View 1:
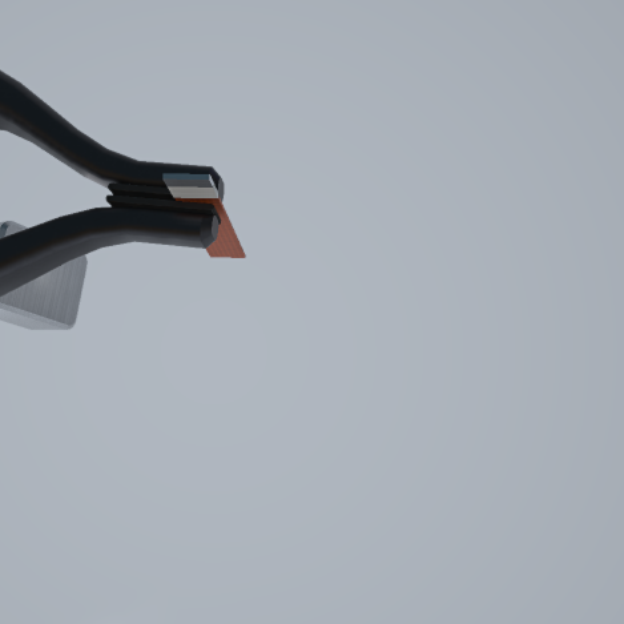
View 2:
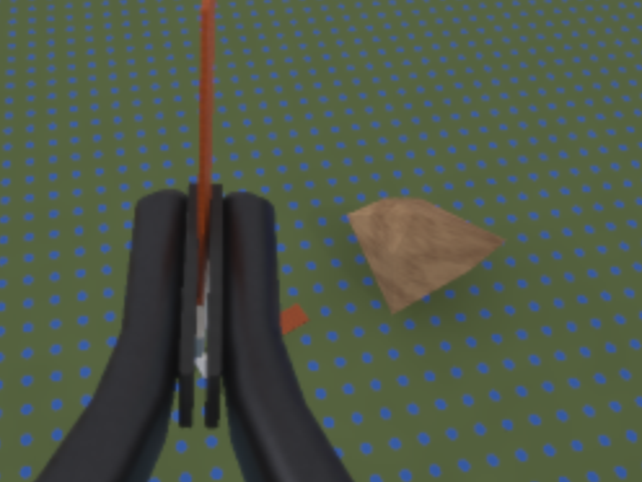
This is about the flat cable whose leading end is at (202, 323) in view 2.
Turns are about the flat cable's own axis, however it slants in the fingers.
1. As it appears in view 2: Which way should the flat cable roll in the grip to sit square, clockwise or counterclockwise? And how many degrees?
4.3 degrees counterclockwise

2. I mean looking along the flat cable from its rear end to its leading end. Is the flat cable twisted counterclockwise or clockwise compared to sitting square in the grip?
clockwise

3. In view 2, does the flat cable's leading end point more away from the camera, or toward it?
away

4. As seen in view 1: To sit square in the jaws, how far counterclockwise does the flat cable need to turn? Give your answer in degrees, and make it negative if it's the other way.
-4.3
